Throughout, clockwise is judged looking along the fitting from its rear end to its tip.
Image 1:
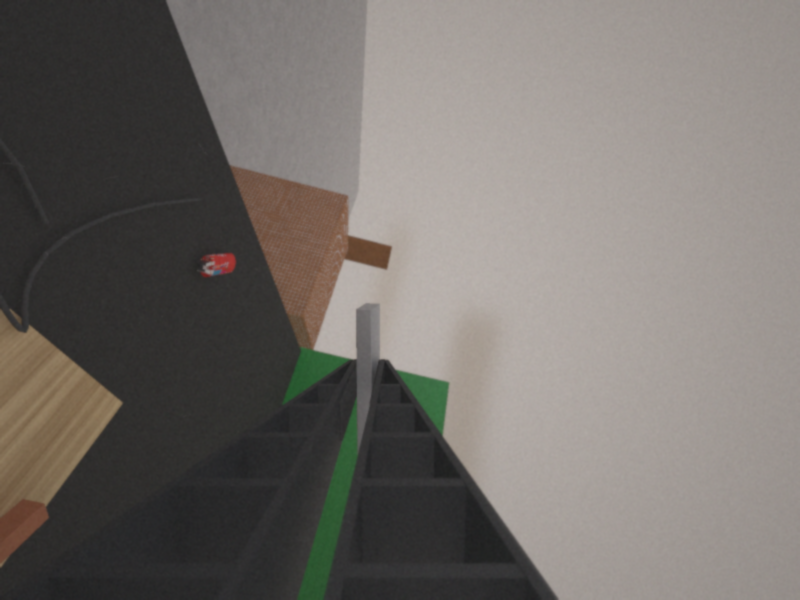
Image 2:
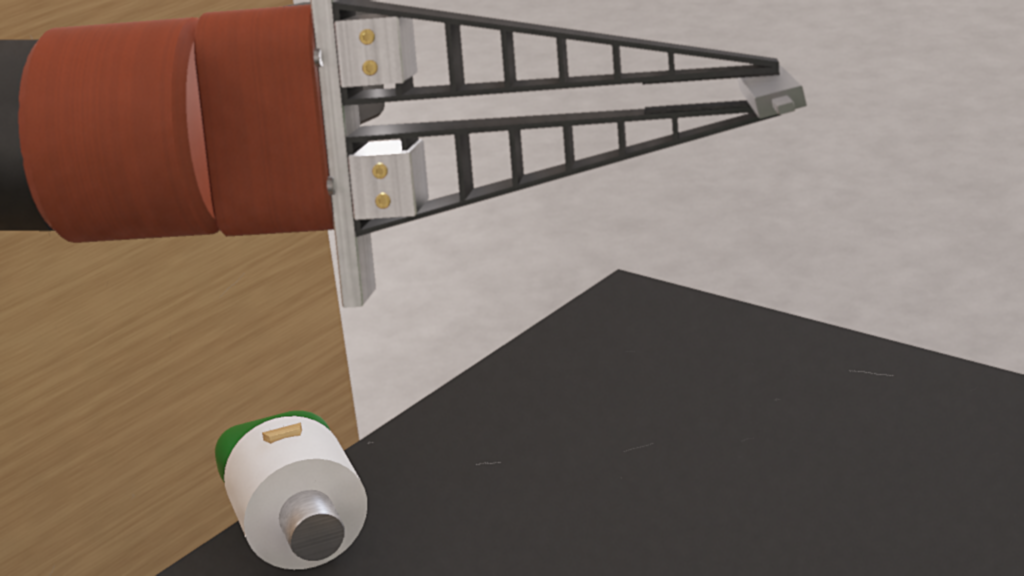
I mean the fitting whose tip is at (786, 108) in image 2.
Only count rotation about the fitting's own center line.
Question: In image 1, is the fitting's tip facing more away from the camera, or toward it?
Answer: Away
